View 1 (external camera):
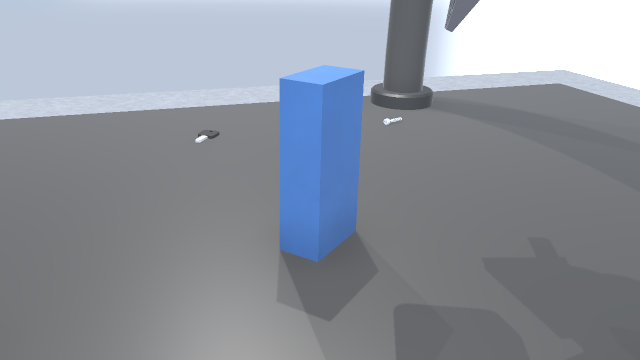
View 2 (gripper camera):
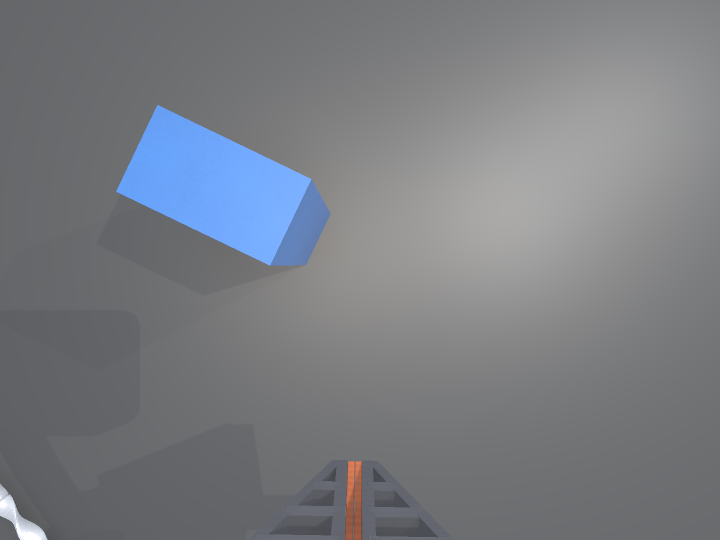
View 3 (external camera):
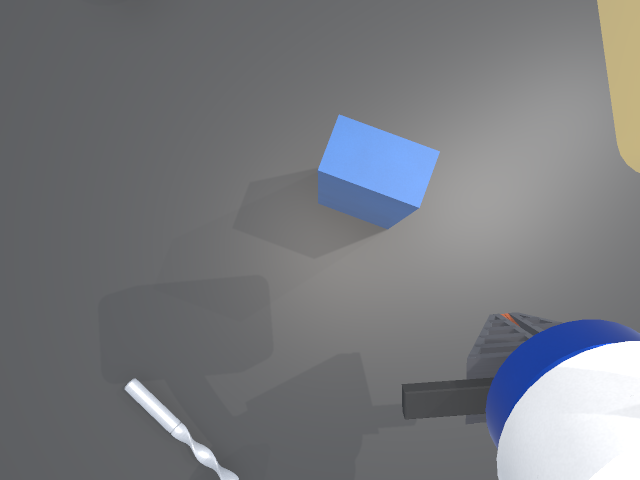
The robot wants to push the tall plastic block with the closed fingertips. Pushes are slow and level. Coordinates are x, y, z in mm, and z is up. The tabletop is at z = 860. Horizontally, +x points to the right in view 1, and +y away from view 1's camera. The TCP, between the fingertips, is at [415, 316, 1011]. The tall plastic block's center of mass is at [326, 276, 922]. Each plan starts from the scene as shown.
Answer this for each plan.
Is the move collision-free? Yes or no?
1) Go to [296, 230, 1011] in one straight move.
Yes
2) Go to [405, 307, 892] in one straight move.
Yes
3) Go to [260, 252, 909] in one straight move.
No
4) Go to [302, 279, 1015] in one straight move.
Yes
